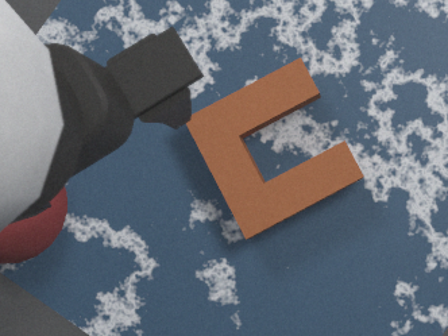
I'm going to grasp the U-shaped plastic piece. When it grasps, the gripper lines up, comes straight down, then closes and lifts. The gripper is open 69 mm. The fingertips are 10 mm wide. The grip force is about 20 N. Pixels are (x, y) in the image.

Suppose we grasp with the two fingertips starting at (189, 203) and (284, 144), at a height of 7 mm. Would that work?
Yes
